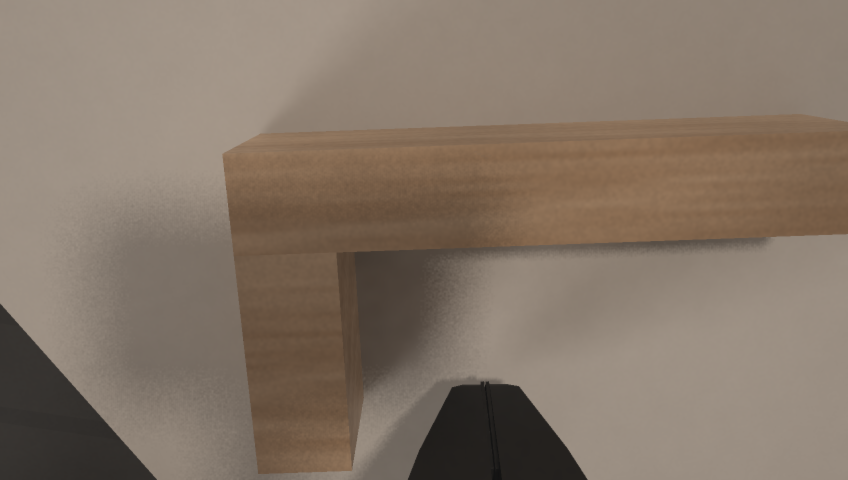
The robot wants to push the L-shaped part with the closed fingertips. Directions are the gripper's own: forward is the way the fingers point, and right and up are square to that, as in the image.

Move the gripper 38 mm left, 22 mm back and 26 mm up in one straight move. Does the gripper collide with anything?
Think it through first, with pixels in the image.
Path of the gripper's tip: (483, 397) to (198, 389)
Height above the table: 7 mm to 36 mm
After 18 mm, a finger hits the L-shaped part at (350, 453).
Answer: Yes

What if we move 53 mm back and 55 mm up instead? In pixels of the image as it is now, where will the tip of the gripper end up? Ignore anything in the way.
(583, 409)

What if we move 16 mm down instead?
(480, 459)
